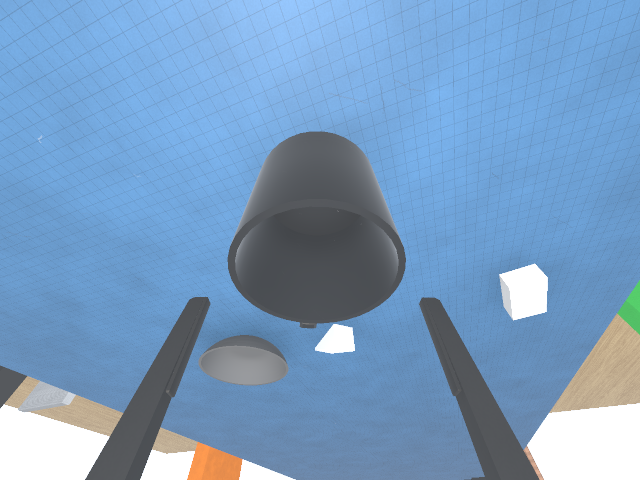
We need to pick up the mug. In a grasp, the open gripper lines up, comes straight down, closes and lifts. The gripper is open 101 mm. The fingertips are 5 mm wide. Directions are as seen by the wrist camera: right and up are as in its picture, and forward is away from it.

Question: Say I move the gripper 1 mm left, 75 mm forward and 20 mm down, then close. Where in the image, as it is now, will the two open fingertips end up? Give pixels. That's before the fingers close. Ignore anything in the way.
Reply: [250, 302] and [380, 302]

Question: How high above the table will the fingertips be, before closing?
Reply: 52 mm

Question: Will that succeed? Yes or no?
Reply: Yes
